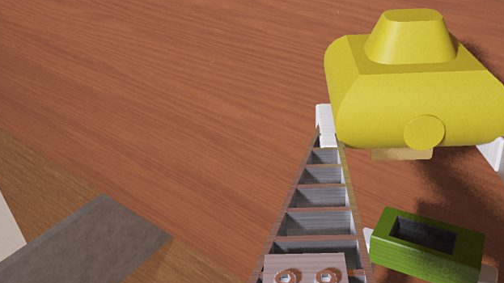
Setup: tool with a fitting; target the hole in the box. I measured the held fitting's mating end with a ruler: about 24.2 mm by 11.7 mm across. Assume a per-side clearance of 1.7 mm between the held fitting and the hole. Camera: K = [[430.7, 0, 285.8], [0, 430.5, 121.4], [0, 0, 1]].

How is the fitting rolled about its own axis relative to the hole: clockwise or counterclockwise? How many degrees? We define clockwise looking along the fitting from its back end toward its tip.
counterclockwise, 27°
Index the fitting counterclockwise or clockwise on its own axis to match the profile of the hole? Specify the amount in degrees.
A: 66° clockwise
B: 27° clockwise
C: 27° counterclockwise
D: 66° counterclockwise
B
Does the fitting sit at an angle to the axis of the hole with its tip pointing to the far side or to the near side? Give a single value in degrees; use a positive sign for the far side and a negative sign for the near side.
3
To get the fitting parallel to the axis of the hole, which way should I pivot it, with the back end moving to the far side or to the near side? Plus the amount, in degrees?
far side, 3°
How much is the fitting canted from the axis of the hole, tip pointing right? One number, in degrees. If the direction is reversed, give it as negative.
0
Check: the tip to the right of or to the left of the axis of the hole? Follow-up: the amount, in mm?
left, 15.4 mm
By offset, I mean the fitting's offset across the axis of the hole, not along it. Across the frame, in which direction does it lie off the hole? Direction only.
left
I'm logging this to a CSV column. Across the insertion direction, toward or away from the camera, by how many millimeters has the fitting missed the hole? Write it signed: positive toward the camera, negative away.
10.0
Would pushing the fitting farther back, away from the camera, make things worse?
No
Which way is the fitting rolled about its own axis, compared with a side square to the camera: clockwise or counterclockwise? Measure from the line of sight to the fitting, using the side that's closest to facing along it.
counterclockwise
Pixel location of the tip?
[398, 152]
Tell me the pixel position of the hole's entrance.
[423, 234]
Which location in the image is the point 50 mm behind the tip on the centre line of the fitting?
[410, 36]
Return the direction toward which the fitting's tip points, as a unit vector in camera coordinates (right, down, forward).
[0.04, 0.86, 0.50]
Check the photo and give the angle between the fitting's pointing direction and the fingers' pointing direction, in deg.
87°
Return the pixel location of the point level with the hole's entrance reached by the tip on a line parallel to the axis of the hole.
[387, 241]
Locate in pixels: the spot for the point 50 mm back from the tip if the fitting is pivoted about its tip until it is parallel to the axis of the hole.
[411, 34]
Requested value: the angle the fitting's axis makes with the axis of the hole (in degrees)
4°
